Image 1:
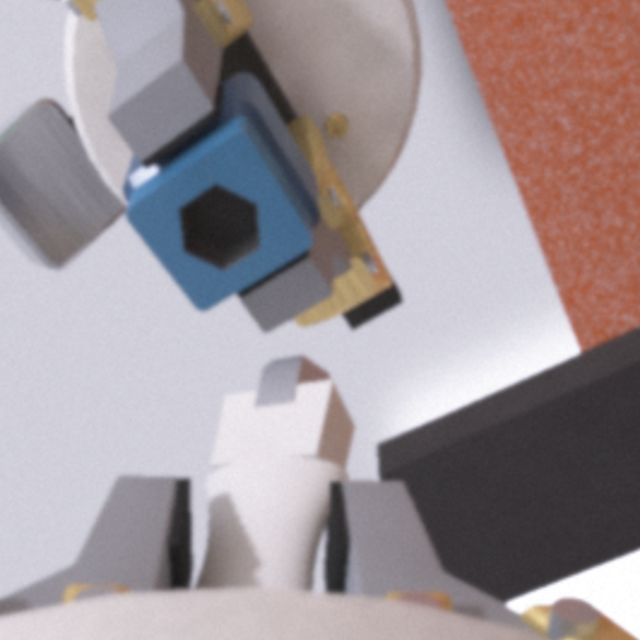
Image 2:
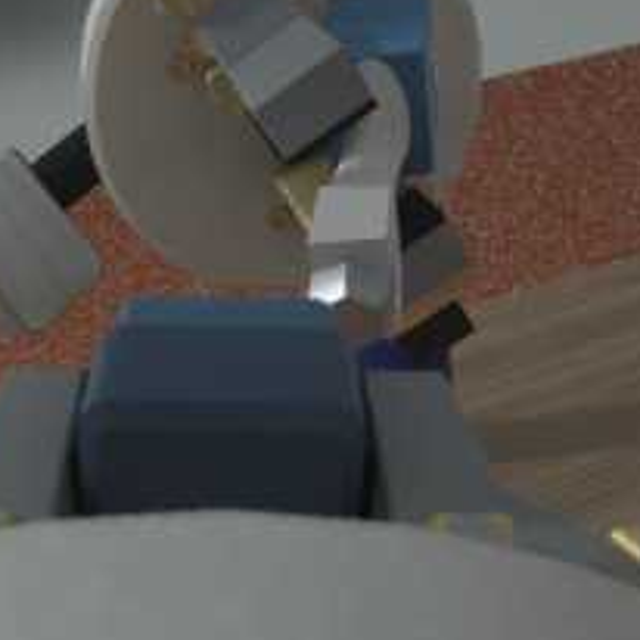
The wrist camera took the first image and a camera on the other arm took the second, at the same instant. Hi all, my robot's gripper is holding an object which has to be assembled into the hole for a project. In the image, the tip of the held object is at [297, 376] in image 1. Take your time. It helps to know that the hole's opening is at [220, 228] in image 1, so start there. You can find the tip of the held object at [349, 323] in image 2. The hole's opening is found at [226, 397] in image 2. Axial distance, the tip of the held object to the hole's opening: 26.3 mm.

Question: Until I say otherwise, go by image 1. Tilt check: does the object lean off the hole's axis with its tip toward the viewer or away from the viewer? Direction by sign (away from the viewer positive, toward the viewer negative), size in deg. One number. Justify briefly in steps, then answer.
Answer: If it were straight, the object would be seen about 33° from end-on
It's seen about 49° from end-on
Its back end leans 49 - 33 = 16° away from the viewer, so its tip points toward the viewer
=> -16

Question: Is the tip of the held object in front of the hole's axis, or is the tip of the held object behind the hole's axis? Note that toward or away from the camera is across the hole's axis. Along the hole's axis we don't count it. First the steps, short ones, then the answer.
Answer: Image 1: tip at [297, 376], hole at [220, 228]
Image 2: tip at [349, 323], hole at [226, 397]
Let g be the gap along the axis, d the offset away from image 1's camera, and s the offset to the right in image 1
s ≈ 12.2 mm
In image 1 it looks 18.4 mm out along the axis: 0.42 g + 0.9 d - 0.09 s = 18.4
In image 2 it looks 14.9 mm across the axis (right is positive): 0.8 d + 0.6 s = 14.9
Solving: g = 26.1 mm, d = 9.5 mm
=> behind

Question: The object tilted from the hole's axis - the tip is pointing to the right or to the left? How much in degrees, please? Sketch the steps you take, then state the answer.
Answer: Tip at [297, 376]
30 mm back along its center line: [259, 556]
If it were straight, that would be at [302, 517]
The difference has a component of 40.5 px to the left
At about 8.13 px/mm, that's 40.5 / 8.13 = 5.0 mm
Its back end leans asin(5.0 / 30) = 10° that way, so its tip points to the right
=> 10° right

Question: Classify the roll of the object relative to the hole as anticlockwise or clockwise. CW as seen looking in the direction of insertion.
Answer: clockwise
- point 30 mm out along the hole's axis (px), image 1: [210, 328]
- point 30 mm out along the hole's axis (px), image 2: [232, 275]
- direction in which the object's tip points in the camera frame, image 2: [-0.17, 0.77, -0.62]
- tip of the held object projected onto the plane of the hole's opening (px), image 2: [366, 437]
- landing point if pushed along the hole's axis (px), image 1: [294, 286]
